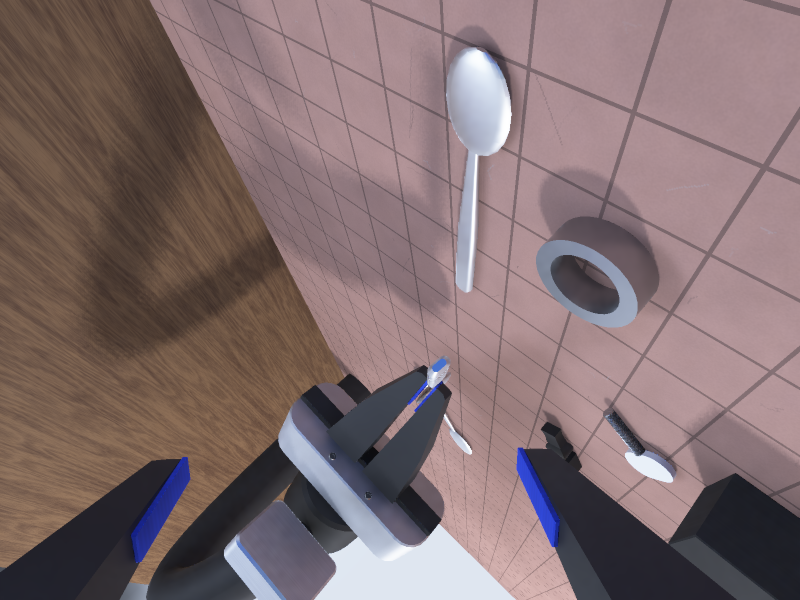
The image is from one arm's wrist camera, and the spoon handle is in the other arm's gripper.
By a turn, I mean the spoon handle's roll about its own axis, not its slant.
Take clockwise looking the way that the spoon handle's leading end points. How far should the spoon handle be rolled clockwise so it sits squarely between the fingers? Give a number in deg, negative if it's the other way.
4
